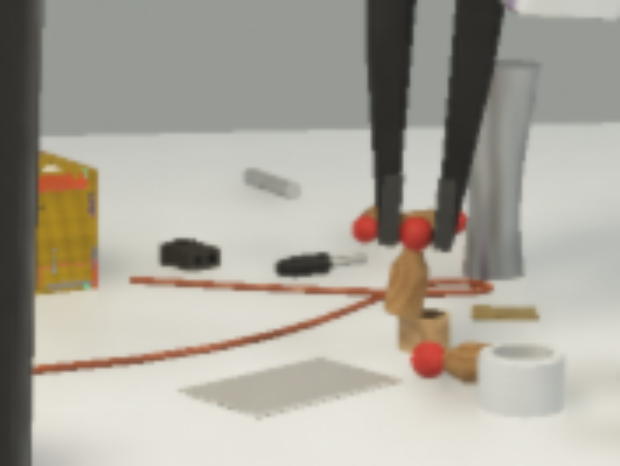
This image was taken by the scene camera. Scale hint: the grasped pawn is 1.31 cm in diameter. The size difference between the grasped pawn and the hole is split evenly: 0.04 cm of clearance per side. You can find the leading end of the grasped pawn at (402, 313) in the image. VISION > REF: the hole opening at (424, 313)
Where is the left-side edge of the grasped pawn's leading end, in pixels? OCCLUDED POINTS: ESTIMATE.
(384, 310)
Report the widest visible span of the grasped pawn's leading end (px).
36 px
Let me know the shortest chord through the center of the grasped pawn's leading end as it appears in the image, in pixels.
8 px
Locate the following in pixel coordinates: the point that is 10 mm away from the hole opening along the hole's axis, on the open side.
(424, 284)
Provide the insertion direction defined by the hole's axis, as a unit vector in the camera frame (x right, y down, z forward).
[-0.01, 0.99, 0.13]
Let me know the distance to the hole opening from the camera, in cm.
67.6 cm
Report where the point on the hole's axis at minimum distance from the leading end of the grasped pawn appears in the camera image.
(424, 309)
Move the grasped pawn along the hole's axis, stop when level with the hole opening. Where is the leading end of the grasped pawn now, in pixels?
(402, 317)
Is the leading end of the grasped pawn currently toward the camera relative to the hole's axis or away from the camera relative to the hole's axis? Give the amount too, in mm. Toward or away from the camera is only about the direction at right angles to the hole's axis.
Unclear from this view: probably between 13.0 mm toward and 9.0 mm away. I'd look again from closer, or from another side.
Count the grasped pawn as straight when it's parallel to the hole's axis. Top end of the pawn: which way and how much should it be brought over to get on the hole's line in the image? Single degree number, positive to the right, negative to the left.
-9.4°
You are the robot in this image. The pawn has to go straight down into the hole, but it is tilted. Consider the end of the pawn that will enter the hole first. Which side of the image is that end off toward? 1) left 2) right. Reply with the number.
1
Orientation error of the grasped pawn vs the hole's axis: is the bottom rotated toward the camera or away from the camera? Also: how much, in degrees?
away, 0.4°
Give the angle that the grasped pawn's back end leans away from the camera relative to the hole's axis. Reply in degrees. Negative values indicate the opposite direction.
-0.4
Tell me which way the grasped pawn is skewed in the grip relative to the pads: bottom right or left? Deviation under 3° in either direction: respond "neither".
left
